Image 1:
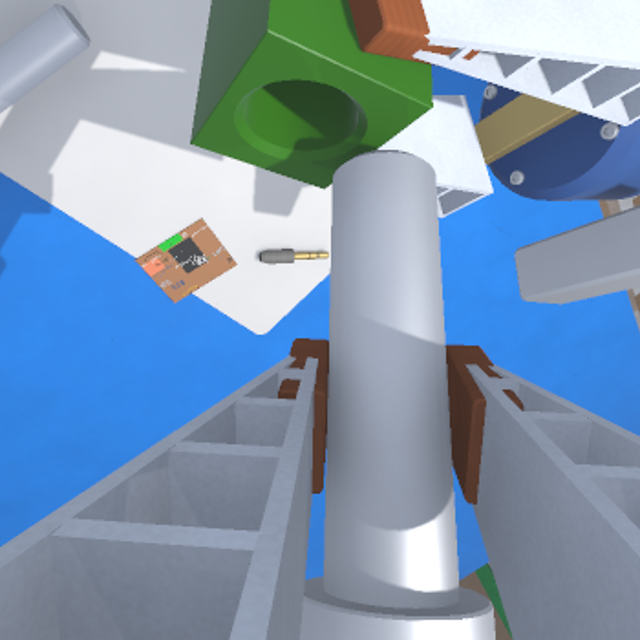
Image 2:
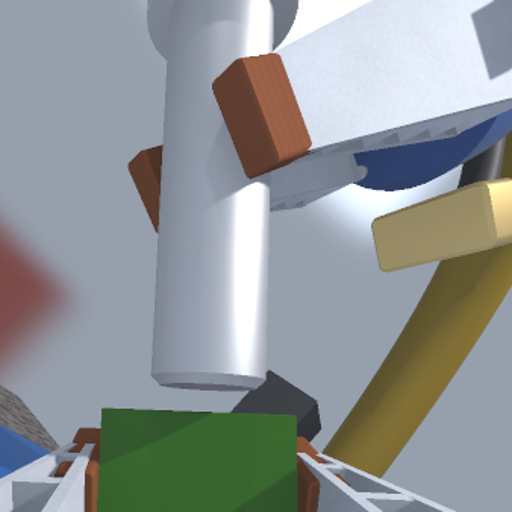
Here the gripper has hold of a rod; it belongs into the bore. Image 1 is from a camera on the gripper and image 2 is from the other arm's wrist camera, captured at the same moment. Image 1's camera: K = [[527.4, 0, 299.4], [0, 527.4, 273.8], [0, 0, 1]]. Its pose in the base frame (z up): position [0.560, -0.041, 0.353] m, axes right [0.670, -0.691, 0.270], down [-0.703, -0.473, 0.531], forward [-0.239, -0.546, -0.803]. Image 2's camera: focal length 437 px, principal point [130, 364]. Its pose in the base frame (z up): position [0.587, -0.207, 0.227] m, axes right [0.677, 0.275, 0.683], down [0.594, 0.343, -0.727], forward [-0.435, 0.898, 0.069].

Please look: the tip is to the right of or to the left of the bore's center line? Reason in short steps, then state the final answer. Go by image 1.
Tip at [383, 174], bore at [300, 125]
Gap along the axis ≈ 5.3 mm
Pushed straight in, it lands at [383, 155]
Its miss has a component of 83.6 px right
Scale that way ≈ 4.18 px/mm
Offset = 83.6 / 4.18 = 20.0 mm
=> right
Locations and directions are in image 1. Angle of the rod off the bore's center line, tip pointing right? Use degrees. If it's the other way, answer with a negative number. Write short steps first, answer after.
Tip at [383, 174]
50 mm back along its center line: [386, 378]
If it were straight, that would be at [382, 378]
The difference has a component of 3.9 px right
At about 4.75 px/mm, that's 3.9 / 4.75 = 0.8 mm
Its rear end leans asin(0.8 / 50) = 1° that way, so its tip points left
=> -1
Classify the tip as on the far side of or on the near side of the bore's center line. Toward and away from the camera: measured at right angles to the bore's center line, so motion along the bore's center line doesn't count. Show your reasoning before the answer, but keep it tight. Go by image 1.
Image 1: tip at [383, 174], bore at [300, 125]
Image 2: tip at [206, 387], bore at [192, 413]
Let g be the gap along the axis, d the offset away from image 1's camera, and s the offset to the right in image 1
s ≈ 20.0 mm
In image 1 it looks 10.0 mm out along the axis: 0.81 g + 0.58 d - 0.06 s = 10.0
In image 2 it looks 3.0 mm across the axis (right is positive): -0.79 d + 0.62 s = 3.0
Solving: g = 5.3 mm, d = 11.9 mm
=> far side
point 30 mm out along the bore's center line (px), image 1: [292, 245]
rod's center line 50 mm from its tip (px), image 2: [214, 173]
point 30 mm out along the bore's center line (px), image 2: [194, 305]
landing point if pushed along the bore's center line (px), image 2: [206, 411]
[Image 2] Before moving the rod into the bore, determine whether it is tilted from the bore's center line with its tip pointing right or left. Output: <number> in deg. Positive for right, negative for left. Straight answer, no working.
-1
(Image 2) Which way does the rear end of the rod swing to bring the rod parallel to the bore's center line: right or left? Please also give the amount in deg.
left, 1 degree
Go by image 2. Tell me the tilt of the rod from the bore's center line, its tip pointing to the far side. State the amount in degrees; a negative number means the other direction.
0
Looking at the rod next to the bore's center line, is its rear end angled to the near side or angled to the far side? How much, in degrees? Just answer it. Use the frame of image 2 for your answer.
0 degrees
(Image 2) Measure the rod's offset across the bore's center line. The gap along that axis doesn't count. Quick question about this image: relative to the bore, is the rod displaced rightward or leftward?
It's displaced rightward.
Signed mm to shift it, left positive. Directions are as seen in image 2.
3.4 mm
